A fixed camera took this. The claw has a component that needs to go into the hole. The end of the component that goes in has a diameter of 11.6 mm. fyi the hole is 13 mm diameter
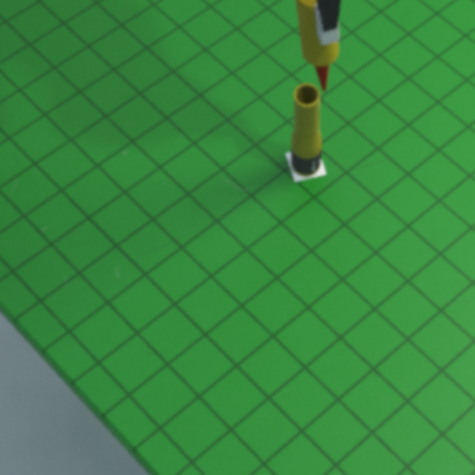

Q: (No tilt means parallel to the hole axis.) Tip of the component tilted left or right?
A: Right
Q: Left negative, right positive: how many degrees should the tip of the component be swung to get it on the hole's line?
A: -5°
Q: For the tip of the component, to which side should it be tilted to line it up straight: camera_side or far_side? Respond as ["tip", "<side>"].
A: ["tip", "far_side"]
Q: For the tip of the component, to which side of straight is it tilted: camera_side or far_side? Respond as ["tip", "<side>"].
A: ["tip", "camera_side"]
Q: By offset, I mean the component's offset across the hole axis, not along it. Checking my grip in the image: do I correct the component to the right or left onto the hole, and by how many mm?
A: Left, 10.0 mm
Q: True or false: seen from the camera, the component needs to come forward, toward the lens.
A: True
